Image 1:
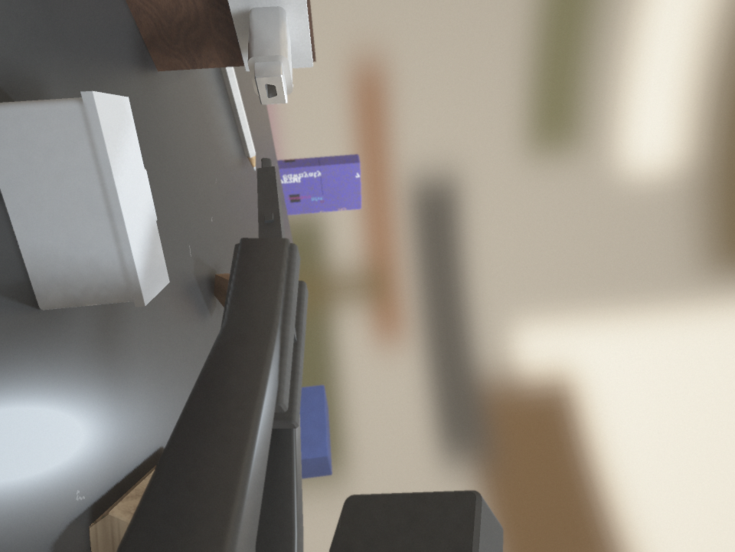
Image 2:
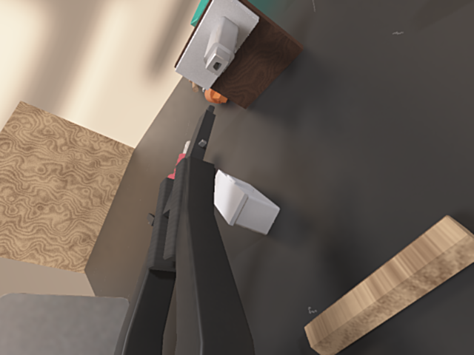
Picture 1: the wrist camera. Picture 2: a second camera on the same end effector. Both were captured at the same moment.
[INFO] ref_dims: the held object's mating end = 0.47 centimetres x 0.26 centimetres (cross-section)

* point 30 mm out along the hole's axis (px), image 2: [207, 107]
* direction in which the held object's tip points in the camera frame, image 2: [0.18, -0.84, 0.51]
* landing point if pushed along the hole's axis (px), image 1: [266, 91]
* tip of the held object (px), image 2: [210, 107]

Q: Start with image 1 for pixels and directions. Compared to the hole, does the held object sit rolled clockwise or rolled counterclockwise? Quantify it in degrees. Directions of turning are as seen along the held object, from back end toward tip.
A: 0.0°
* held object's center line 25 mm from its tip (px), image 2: [195, 151]
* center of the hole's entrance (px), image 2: [217, 66]
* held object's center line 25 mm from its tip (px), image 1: [272, 232]

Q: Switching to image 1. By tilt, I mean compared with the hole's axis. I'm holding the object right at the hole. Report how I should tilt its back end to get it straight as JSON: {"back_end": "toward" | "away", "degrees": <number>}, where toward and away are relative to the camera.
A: {"back_end": "away", "degrees": 4.5}

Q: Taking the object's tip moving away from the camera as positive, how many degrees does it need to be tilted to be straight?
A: -4.5°
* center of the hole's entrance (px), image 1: [271, 91]

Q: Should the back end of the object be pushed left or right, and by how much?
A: Left, 2.5°

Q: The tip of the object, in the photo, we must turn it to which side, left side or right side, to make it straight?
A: right
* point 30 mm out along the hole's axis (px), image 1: [272, 163]

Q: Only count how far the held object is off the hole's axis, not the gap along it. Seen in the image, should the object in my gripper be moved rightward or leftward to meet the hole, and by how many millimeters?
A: Rightward, 1 mm

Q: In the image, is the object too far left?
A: Yes
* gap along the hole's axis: 29 mm
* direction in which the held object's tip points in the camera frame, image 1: [-0.17, -0.83, 0.53]
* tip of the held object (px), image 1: [267, 162]
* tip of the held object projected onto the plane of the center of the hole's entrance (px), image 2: [219, 67]
